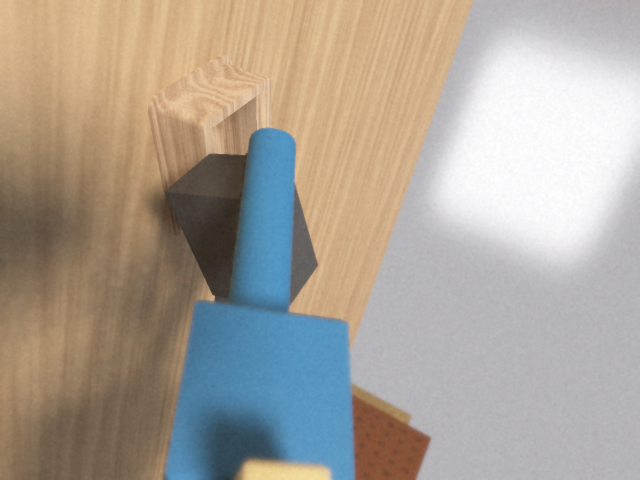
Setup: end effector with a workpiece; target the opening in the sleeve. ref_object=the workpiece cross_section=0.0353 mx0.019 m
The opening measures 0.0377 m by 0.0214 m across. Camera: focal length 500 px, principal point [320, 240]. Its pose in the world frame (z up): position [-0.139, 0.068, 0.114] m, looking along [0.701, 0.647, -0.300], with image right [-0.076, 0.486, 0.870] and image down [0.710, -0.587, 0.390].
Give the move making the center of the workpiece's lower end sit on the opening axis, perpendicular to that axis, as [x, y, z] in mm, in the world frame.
[-2.7, 24.5, 0.0]
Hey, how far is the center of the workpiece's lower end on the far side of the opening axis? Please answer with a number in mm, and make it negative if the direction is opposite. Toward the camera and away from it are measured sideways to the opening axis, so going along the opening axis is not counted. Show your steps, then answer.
Leading end at [209, 226], opening at [243, 167]
Gap along the axis ≈ 5.9 mm
Pushed straight in, it lands at [192, 218]
Its miss has a component of 25.7 px toward the camera
Scale that way ≈ 1.73 px/mm
Offset = 25.7 / 1.73 = 14.9 mm
So: -14.9
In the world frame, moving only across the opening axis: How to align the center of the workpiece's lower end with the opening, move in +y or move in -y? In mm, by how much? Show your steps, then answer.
Move down in the image ≈ -19.7 mm, along [0.68, -0.73, 0.00]
Move away from the camera ≈ 14.8 mm, along [0.73, 0.68, 0.00]
y: -19.7 × -0.73 + 14.8 × 0.68 = 24.4 mm
So: +y, 24.4 mm
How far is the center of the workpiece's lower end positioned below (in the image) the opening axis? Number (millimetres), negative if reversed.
19.7
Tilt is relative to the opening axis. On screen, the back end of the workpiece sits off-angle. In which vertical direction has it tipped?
Up
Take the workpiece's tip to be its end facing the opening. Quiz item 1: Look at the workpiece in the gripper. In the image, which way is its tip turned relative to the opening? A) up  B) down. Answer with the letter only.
B
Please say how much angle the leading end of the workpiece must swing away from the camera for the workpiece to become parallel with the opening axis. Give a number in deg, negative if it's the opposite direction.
-12
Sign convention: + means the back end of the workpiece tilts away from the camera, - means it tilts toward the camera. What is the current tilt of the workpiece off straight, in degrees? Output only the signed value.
-12
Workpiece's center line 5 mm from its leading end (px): [223, 228]
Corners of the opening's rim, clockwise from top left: [217, 131], [261, 98], [263, 195], [226, 231]
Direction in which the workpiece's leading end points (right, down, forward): [-0.87, -0.12, 0.48]
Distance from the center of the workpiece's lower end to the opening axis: 24.7 mm
